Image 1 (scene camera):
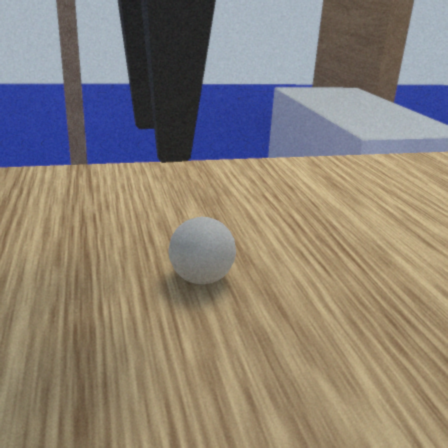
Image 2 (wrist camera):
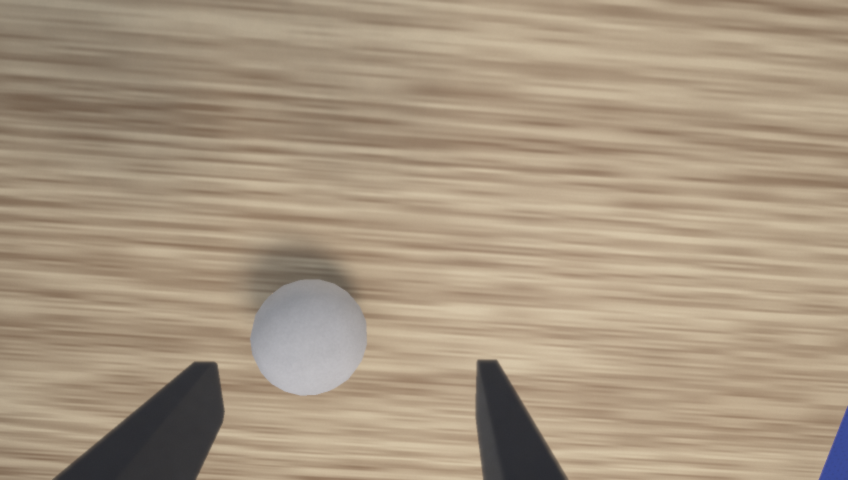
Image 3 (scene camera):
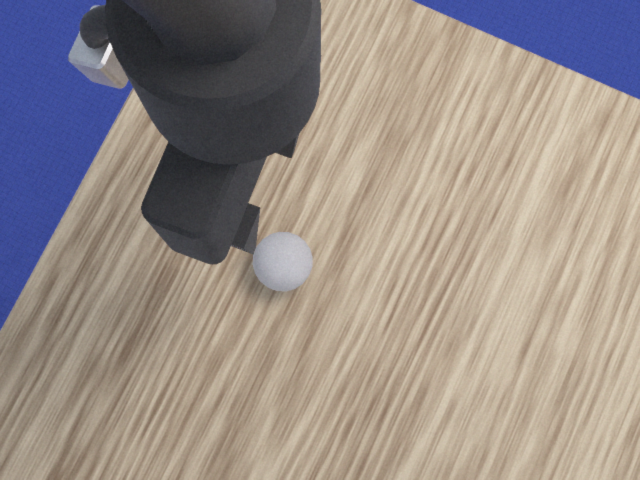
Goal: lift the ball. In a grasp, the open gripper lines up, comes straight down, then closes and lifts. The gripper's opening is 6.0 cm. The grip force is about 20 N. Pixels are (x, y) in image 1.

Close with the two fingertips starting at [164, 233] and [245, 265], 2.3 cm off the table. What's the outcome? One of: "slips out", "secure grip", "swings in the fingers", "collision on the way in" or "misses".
secure grip
